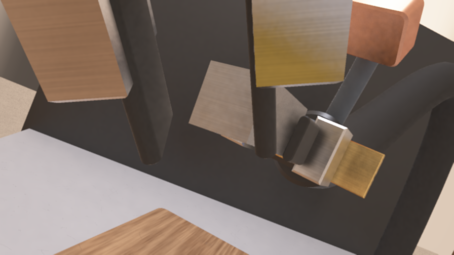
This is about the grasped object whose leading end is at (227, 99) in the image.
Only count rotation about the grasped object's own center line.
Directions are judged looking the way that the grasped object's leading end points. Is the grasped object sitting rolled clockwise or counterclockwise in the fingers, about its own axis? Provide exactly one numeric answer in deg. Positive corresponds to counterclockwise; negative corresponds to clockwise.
-7
